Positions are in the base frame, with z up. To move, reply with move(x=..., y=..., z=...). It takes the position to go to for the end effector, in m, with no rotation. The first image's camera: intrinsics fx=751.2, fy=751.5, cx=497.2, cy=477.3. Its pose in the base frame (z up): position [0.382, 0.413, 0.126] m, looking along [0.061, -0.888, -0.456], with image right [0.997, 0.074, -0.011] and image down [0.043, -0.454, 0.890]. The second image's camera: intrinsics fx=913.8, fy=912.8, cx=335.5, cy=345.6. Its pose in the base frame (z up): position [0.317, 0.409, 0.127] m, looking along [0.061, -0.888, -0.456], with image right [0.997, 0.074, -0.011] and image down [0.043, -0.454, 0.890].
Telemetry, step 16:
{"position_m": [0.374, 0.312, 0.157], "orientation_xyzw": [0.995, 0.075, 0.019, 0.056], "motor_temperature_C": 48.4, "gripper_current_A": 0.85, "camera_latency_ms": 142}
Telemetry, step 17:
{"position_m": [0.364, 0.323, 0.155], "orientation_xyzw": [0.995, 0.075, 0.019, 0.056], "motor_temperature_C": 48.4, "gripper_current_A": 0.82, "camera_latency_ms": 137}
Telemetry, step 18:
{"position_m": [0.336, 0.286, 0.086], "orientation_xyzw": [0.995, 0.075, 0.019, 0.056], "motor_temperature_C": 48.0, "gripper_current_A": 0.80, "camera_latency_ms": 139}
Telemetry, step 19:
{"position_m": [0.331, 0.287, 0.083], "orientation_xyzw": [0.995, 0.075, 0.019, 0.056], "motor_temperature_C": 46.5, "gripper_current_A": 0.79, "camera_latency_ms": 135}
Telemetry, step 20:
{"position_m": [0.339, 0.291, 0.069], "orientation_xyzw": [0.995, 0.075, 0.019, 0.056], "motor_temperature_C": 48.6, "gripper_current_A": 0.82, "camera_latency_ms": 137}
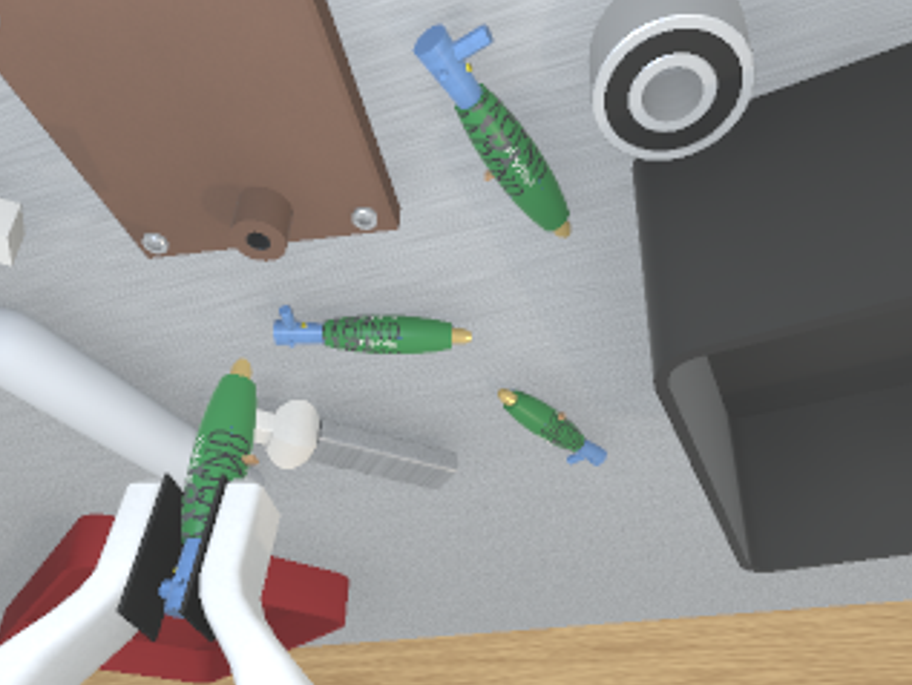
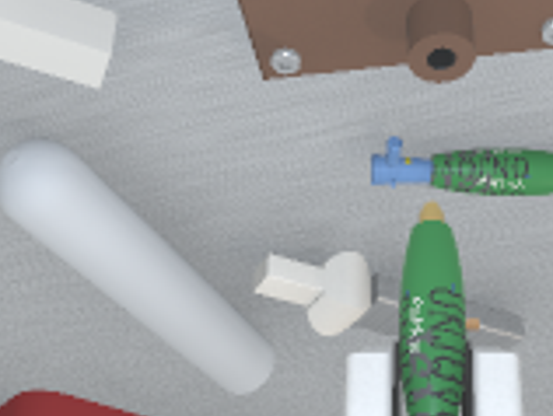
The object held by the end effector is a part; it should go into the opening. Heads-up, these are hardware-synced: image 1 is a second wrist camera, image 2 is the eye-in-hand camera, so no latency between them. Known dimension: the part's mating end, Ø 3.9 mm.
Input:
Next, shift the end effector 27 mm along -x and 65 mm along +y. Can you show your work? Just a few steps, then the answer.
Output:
Now at [0.339, 0.291, 0.069]
Move by [-0.027, 0.065, 0.000]
x: 0.339 - 0.027 = 0.312
y: 0.291 + 0.065 = 0.356
z: 0.069 + 0.000 = 0.069
=> move(x=0.312, y=0.356, z=0.069)

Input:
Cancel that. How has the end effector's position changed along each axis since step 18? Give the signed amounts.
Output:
[0.003, 0.005, -0.017]
